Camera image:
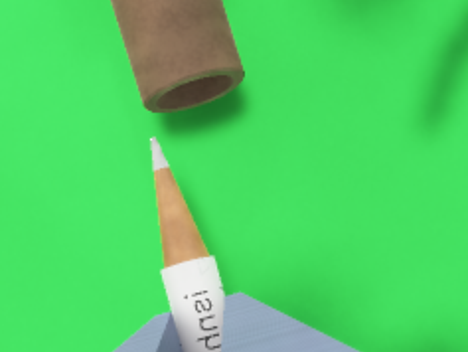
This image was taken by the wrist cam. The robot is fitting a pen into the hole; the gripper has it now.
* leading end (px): (153, 138)
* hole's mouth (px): (194, 92)
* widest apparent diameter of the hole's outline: 81 px
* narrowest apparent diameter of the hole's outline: 23 px
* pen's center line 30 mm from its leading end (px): (197, 301)
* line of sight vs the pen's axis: 76°
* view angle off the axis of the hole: 74°
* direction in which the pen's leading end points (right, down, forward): [-0.26, -0.96, -0.02]
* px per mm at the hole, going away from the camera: 1.6
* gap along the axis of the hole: 6.7 mm
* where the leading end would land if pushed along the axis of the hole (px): (141, 101)

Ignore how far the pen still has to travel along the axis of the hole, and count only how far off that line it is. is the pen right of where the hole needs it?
no

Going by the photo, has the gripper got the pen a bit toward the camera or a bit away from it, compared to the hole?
A bit toward the camera, 4.6 mm.

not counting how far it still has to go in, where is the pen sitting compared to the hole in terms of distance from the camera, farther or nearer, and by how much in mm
nearer, 4.6 mm

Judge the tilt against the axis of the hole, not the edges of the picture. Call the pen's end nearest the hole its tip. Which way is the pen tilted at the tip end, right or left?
Right

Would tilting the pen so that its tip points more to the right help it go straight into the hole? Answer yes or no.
no
